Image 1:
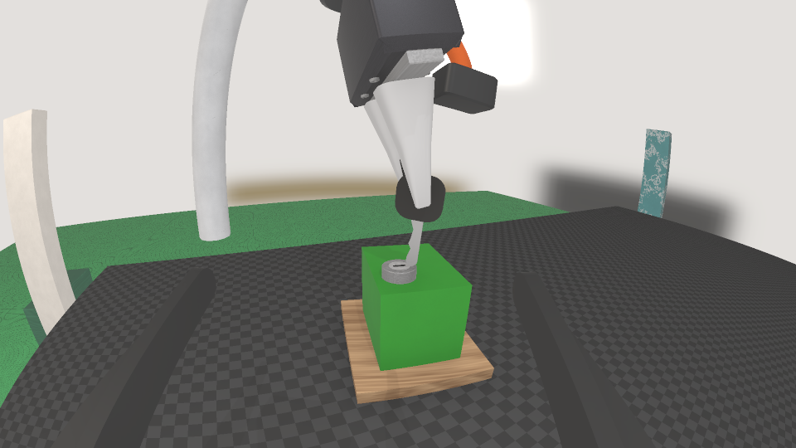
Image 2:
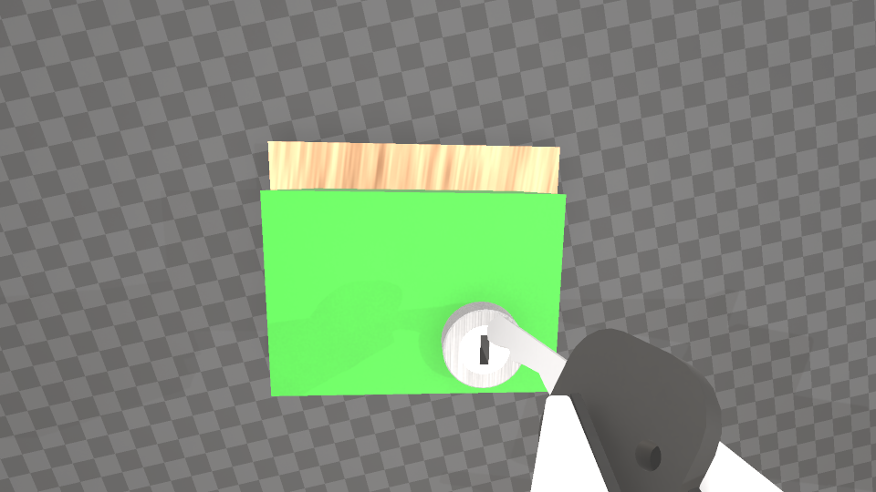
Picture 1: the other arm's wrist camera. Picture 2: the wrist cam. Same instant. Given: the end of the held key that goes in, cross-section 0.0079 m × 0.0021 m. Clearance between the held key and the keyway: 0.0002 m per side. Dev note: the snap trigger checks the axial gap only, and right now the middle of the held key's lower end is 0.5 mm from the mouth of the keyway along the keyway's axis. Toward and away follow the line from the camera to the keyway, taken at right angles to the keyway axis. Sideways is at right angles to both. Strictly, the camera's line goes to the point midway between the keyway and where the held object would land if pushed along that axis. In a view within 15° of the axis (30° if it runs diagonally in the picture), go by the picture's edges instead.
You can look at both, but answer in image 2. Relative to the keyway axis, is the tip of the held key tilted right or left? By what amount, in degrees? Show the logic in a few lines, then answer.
Tip at (491, 326)
50 mm back along its center line: (626, 434)
If it were straight, that would be at (554, 444)
The difference has a component of 71.6 px right
At about 6.75 px/mm, that's 71.6 / 6.75 = 10.6 mm
Its rear end leans asin(10.6 / 50) = 12° that way, so its tip points left
So: 12° left
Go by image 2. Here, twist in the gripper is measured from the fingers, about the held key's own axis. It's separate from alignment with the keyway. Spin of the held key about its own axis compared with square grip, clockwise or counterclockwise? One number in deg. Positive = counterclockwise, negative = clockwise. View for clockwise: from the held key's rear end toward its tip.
-26
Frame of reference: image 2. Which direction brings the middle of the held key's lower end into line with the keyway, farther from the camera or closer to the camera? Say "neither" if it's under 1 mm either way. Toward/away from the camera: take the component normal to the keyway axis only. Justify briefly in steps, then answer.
Image 2: tip at (491, 326), keyway at (484, 349)
Image 1: tip at (410, 265), keyway at (399, 265)
Let g be the gap along the axis, d the offset away from image 2's camera, and s the offset to the right in image 2
s ≈ 4.5 mm
In image 2 it looks -5.0 mm out along the axis: 0.42 g + 0.91 d - 0.04 s = -5.0
In image 1 it looks 0.5 mm out along the axis: 0.92 g - 0.26 d - 0.3 s = 0.5
Solving: g = 0.5 mm, d = -5.5 mm
So: farther
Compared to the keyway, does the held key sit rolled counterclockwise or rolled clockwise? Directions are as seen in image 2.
clockwise
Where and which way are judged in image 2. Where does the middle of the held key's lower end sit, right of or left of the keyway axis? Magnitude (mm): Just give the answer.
4.5 mm right
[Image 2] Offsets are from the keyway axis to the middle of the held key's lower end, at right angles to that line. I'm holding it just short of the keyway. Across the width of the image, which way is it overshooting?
To the right.
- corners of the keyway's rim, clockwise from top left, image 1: (392, 265), (405, 264), (406, 266), (393, 266)
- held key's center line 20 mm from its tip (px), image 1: (414, 238)
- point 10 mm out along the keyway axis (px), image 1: (399, 251)
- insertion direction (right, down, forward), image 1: [-0.03, 0.96, 0.26]
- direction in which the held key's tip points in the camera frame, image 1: [-0.09, 0.88, 0.47]
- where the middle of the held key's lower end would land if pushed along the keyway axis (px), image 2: (491, 325)
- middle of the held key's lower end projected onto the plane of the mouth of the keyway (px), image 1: (410, 265)
